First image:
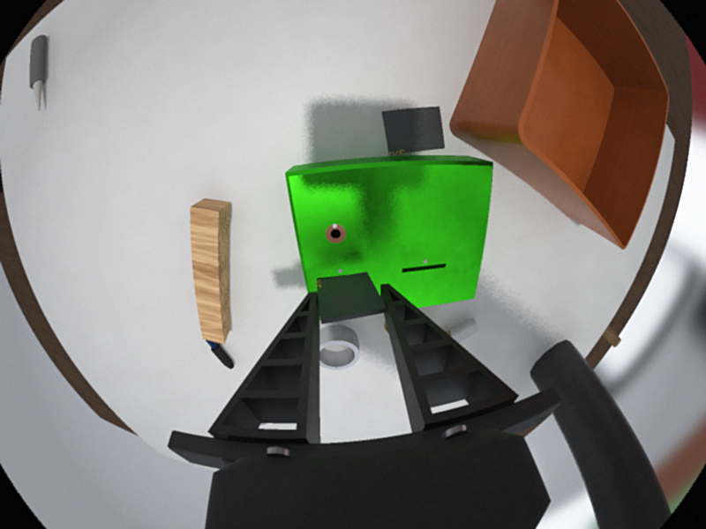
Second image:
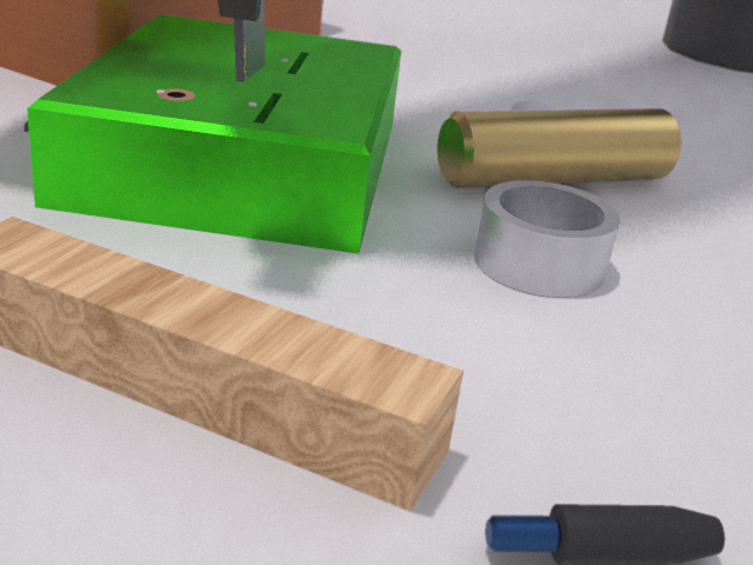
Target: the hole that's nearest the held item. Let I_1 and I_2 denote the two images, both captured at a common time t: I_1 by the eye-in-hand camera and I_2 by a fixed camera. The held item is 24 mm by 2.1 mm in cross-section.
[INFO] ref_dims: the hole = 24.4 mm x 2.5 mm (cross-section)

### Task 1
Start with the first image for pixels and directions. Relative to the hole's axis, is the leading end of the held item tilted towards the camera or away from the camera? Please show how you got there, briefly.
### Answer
Leading end at (342, 277)
30 mm back along its center line: (353, 313)
If it were straight, that would be at (345, 320)
The difference has a component of 6.1 px towards the camera
At about 2.05 px/mm, that's 6.1 / 2.05 = 3.0 mm
Its tail end leans asin(3.0 / 30) = 6° that way, so its leading end points away from the camera
So: Away
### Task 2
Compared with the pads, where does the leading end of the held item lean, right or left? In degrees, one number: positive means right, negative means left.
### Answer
-6
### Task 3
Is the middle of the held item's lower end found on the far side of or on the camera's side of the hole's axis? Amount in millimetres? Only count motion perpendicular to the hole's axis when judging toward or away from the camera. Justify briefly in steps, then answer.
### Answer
The first image: leading end at (342, 277), hole at (341, 277)
The second image: leading end at (251, 73), hole at (268, 107)
Let g be the gap along the axis, d the offset away from the first image's camera, and s the offset to the right in the first image
s ≈ 0.4 mm
In the first image it looks 0.0 mm out along the axis: 0.53 g + 0.85 d = 0.0
In the second image it looks 8.0 mm out along the axis: 0.95 g - 0.07 d + 0.31 s = 8.0
Solving: g = 7.9 mm, d = -4.9 mm
So: 4.9 mm to the camera's side
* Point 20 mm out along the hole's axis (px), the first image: (342, 301)
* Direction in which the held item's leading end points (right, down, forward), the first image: [-0.18, -0.39, 0.91]
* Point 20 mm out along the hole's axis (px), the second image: (272, 28)
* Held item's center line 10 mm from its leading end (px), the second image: (250, 32)
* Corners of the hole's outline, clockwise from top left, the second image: (273, 92), (282, 94), (263, 123), (253, 122)
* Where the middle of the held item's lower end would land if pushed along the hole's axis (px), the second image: (250, 104)
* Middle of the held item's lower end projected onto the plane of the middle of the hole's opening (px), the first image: (341, 269)
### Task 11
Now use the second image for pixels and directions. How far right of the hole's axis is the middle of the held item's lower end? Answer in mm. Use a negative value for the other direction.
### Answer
-4.7
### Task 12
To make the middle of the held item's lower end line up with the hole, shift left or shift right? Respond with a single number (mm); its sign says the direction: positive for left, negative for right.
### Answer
-4.7
